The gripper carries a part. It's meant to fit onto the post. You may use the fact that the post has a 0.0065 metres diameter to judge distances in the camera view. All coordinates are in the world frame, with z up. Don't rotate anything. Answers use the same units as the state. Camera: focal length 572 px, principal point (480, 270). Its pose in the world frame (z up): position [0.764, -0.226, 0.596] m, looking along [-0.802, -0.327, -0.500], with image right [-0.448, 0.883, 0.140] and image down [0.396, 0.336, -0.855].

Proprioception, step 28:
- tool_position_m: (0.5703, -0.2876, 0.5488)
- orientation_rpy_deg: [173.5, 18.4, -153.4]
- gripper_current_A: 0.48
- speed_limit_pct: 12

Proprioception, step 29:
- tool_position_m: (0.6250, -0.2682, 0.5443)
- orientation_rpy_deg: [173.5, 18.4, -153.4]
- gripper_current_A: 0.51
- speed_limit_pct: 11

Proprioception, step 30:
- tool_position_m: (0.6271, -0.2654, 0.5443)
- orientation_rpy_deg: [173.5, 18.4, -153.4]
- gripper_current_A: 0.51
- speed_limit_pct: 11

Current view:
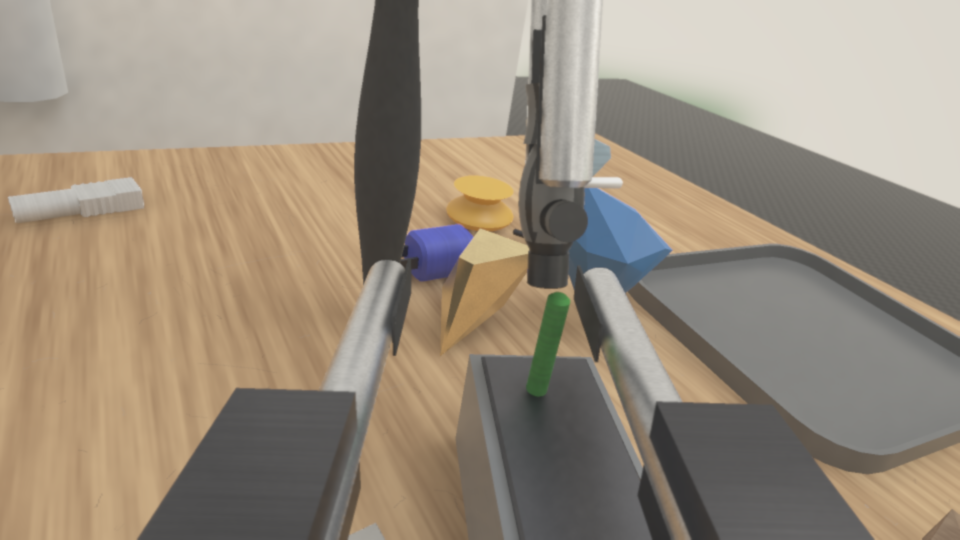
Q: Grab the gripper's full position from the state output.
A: (0.6271, -0.2654, 0.5443)
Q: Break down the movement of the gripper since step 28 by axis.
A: (0.0568, 0.0222, -0.0045)
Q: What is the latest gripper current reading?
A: 0.51 A
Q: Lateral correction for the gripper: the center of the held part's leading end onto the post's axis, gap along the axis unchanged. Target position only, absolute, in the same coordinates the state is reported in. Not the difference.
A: (0.6252, -0.2617, 0.5443)
